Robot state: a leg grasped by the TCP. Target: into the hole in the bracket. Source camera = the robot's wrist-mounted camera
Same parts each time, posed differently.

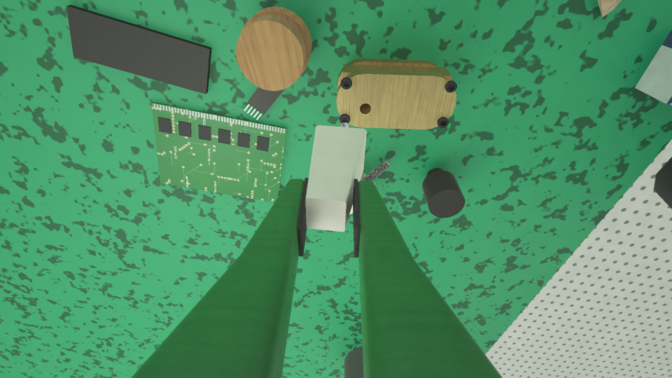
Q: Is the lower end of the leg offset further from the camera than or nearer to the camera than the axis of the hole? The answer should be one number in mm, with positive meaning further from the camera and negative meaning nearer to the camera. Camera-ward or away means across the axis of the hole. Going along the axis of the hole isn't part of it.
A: -1.9
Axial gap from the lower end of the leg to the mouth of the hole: 27.1 mm

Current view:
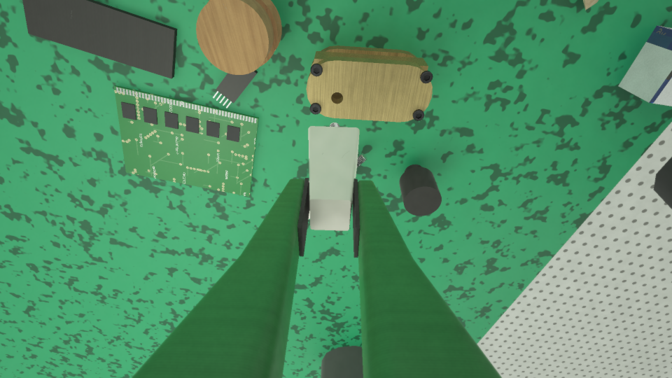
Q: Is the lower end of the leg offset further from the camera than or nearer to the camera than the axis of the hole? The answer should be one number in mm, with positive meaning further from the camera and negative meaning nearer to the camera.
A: 8.6
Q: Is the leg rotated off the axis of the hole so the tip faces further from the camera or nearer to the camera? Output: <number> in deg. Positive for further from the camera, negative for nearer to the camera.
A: 0.0
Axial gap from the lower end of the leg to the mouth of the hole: 19.9 mm

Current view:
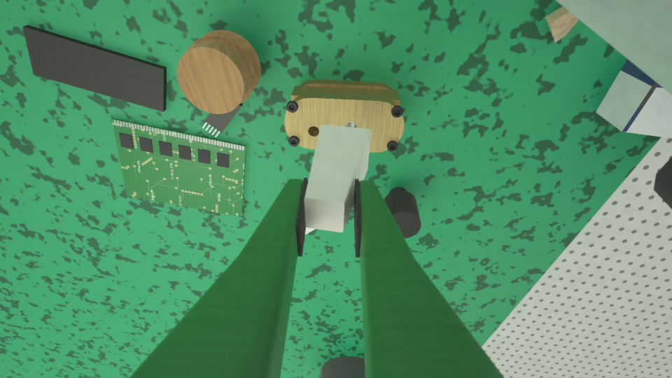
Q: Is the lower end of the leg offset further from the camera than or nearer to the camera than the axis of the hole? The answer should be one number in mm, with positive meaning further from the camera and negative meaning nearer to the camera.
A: -15.3
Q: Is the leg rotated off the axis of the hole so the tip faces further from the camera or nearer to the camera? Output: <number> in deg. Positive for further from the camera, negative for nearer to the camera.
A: -1.6
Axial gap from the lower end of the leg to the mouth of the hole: 17.7 mm

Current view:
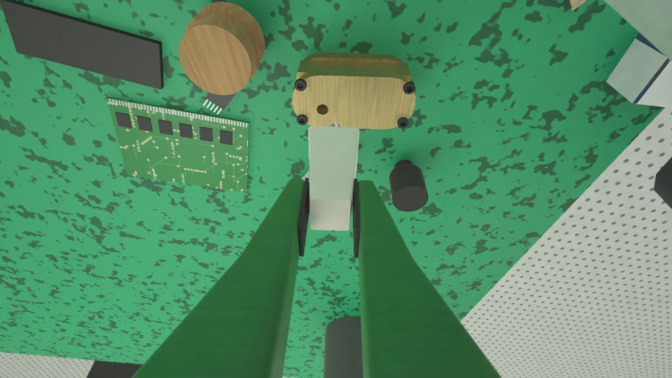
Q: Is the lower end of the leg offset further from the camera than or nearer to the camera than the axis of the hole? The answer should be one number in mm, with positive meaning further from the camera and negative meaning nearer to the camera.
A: -1.5
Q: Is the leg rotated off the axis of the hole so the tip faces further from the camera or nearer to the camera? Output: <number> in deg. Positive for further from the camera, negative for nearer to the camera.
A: 7.2
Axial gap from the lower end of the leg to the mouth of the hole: 20.2 mm

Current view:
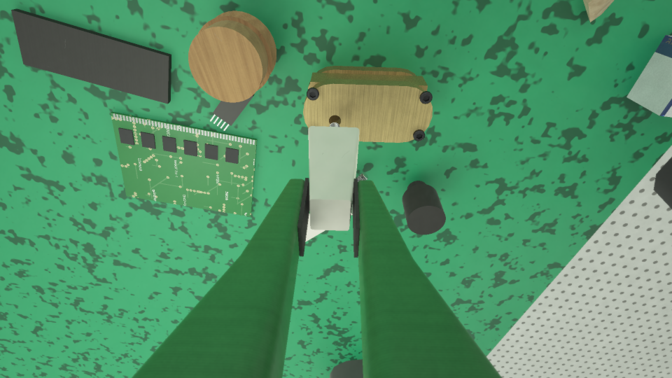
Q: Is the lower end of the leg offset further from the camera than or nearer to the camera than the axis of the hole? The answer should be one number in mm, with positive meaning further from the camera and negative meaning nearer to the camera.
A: 0.0
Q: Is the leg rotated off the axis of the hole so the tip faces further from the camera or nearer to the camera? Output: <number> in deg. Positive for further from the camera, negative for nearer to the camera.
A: 0.0
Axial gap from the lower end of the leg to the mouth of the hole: 8.1 mm

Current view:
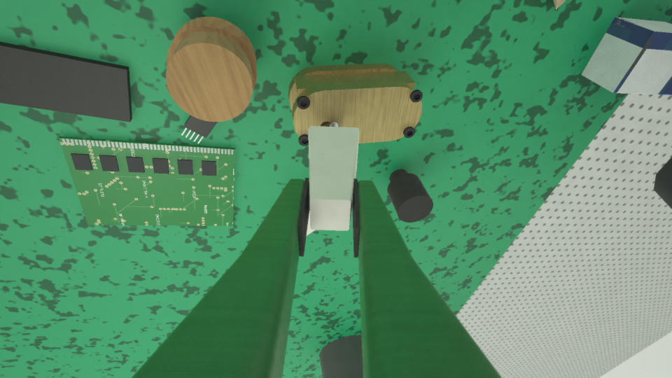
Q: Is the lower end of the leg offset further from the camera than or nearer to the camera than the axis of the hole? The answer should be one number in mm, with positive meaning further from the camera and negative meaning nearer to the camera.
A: 1.5
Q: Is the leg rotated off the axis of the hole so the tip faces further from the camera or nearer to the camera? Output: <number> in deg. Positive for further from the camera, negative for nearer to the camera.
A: 8.6
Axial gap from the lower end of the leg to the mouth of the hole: 0.8 mm

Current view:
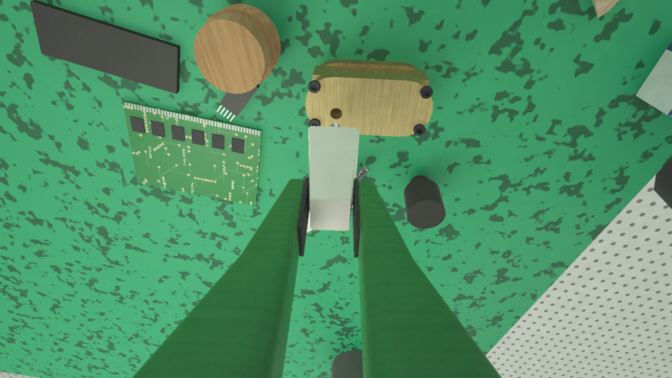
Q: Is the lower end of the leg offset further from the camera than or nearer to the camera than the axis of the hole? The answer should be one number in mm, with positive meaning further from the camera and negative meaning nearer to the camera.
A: 1.6
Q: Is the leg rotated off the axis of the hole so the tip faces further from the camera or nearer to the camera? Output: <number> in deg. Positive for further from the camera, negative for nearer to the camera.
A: 1.5
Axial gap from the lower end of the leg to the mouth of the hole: 13.5 mm
